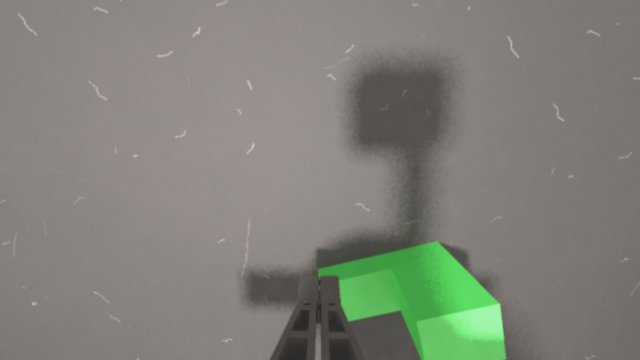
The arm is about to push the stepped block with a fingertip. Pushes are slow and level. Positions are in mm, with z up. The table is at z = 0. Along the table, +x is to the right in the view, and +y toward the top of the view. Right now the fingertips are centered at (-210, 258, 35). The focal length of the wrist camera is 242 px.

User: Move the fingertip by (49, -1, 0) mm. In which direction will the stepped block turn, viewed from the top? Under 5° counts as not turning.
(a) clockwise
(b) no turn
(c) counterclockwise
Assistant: a

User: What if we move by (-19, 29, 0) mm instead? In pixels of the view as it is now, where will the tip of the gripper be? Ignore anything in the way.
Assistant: (280, 233)
